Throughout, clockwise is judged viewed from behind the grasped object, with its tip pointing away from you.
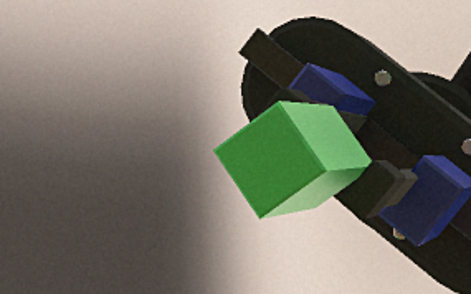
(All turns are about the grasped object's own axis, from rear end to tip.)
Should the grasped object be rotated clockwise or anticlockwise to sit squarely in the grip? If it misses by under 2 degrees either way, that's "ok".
Clockwise
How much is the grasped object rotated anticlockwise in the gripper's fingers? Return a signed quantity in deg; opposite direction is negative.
16
